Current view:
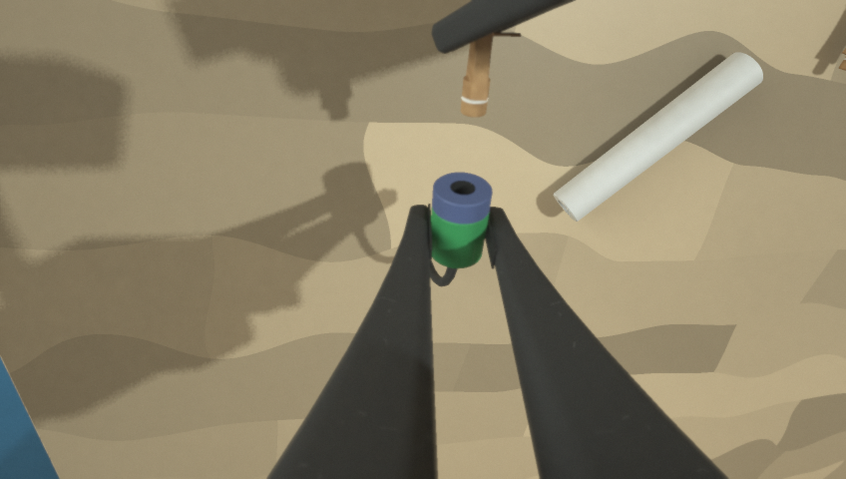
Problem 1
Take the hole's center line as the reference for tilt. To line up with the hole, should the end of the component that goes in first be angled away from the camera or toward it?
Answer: away
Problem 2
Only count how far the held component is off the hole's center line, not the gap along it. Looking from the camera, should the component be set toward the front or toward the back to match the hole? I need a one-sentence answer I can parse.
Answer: It should be set toward the front.
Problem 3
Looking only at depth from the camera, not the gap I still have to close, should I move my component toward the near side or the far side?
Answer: Toward the near side.
